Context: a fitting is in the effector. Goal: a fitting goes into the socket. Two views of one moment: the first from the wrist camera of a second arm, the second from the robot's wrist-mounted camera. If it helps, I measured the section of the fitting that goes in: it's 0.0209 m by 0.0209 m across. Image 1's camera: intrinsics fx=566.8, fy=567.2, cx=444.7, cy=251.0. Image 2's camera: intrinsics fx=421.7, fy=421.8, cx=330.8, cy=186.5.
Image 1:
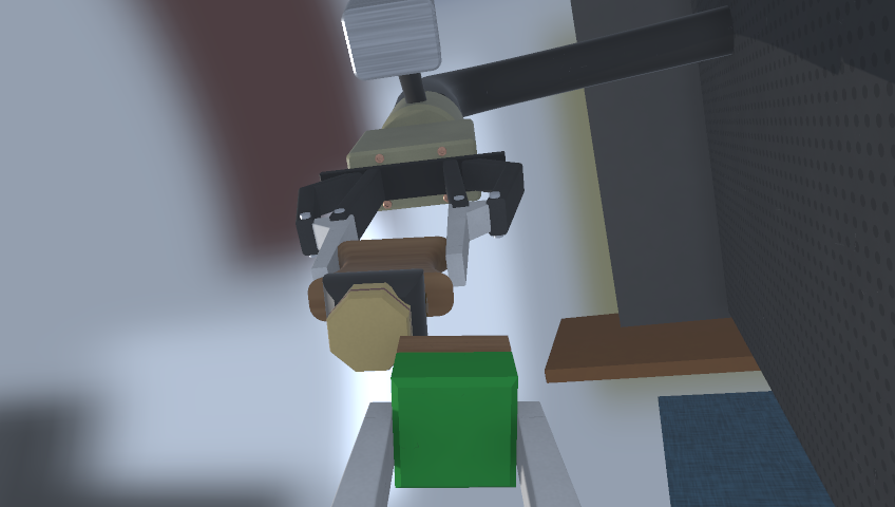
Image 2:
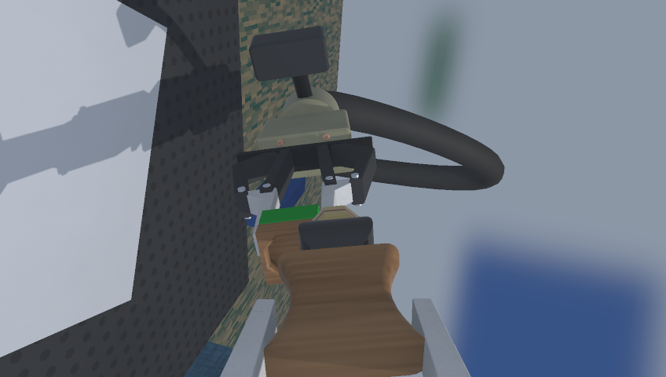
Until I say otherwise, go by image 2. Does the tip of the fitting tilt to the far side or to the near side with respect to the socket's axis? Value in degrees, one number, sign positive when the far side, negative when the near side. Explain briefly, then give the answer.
Tip at [336, 227]
50 mm back along its center line: [340, 301]
If it were straight, that would be at [339, 303]
The difference has a component of 2.1 px to the near side
At about 2.59 px/mm, that's 2.1 / 2.59 = 0.8 mm
Its tail end leans asin(0.8 / 50) = 1° that way, so its tip points to the far side
Answer: +1

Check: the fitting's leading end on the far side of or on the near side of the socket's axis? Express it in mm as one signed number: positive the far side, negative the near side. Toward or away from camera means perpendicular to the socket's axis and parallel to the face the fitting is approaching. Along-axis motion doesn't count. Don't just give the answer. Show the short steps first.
Image 2: tip at [336, 227], socket at [291, 256]
Image 1: tip at [368, 335], socket at [454, 384]
Let g be the gap along the axis, d the offset away from image 2's camera, and s the offset to the right in image 2
s ≈ 18.8 mm
In image 2 it looks -14.6 mm out along the axis: 0.54 g + 0.84 d - 0.08 s = -14.6
In image 1 it looks 12.3 mm out along the axis: 0.46 g - 0.87 d - 0.17 s = 12.3
Solving: g = 1.9 mm, d = -16.8 mm
Answer: -16.8
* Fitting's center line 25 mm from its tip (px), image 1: [379, 301]
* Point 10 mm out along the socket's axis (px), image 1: [454, 367]
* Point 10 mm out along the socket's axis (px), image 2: [289, 269]
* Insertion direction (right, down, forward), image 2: [-0.01, -0.39, 0.92]
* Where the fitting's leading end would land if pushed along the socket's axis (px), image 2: [336, 225]
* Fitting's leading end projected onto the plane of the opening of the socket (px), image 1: [367, 338]
